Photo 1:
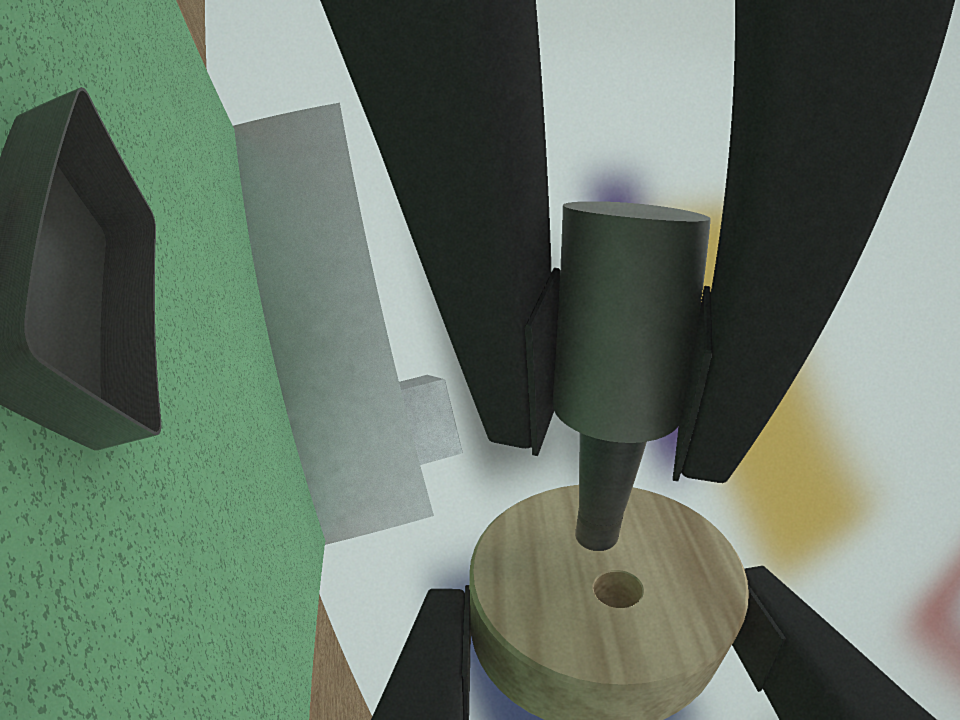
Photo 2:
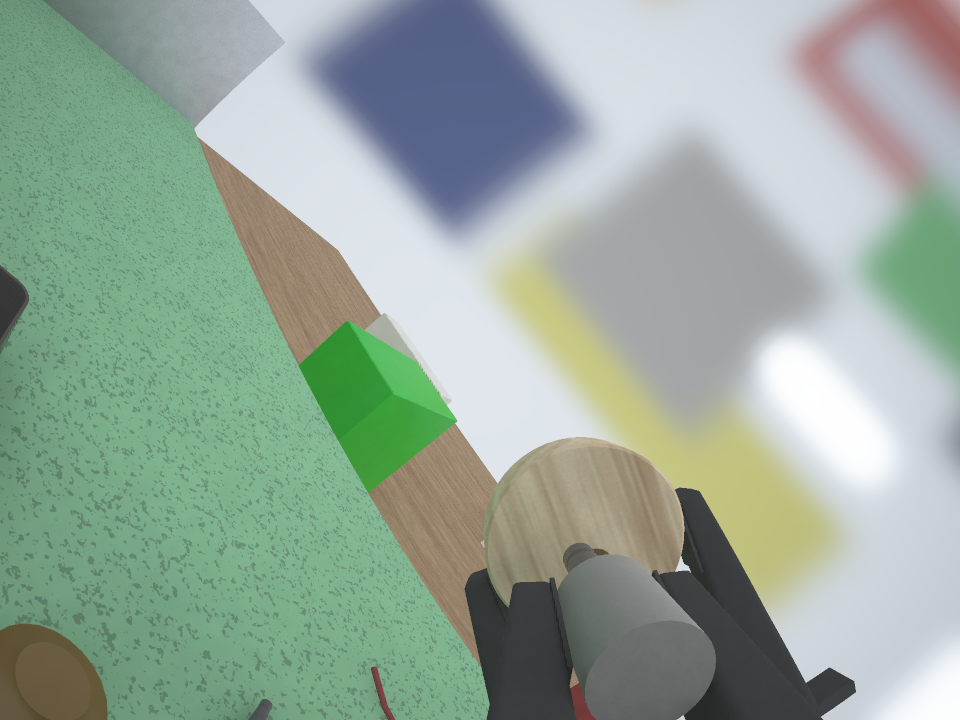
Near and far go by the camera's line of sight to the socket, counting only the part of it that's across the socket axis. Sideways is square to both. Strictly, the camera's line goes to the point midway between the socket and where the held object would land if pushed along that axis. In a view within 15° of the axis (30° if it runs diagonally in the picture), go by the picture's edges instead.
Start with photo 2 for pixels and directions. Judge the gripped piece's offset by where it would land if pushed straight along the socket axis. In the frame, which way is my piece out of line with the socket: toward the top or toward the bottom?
top
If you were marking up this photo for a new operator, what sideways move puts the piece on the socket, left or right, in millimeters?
Right, 6 mm
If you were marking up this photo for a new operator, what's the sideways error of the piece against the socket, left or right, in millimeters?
Left, 6 mm
